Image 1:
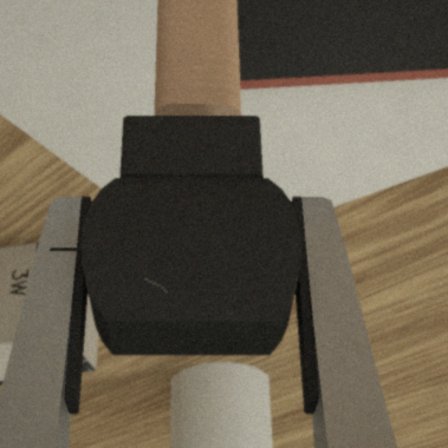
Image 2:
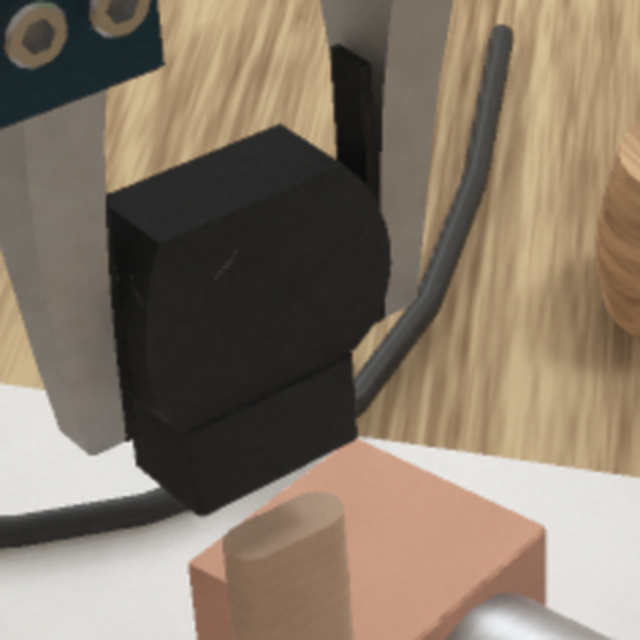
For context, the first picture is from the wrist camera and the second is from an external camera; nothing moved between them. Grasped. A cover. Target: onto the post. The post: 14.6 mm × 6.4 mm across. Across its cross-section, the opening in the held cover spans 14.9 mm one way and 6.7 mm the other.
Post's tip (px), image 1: (197, 116)
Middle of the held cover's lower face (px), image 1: (191, 139)
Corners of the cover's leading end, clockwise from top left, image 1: (122, 113), (260, 113), (255, 163), (127, 163)
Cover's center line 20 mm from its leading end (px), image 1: (191, 248)
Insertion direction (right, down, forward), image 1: [0.00, -0.83, 0.56]
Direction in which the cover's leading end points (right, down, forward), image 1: [0.00, -0.83, 0.56]
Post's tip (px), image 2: (283, 525)
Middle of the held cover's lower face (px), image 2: (247, 452)
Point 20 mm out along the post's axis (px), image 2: (270, 377)
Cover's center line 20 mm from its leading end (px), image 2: (233, 299)
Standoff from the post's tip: 8.2 mm
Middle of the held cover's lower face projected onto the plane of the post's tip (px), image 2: (253, 511)
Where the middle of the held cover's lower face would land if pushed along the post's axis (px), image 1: (191, 100)

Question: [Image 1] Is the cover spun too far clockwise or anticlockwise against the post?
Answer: anticlockwise

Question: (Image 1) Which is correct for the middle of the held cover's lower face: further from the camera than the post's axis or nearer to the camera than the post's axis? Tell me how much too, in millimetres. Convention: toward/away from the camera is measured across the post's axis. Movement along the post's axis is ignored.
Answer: 4.1 mm nearer

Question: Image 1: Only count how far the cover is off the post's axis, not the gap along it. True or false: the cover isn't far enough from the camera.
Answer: True

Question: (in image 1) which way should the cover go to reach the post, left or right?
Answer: right

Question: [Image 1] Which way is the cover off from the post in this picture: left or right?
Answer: left

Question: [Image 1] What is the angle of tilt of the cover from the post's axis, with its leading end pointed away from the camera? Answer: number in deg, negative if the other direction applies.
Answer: 0

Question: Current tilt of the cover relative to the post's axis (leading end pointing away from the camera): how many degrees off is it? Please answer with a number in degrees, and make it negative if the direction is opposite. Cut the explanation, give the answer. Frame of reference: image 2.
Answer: 0
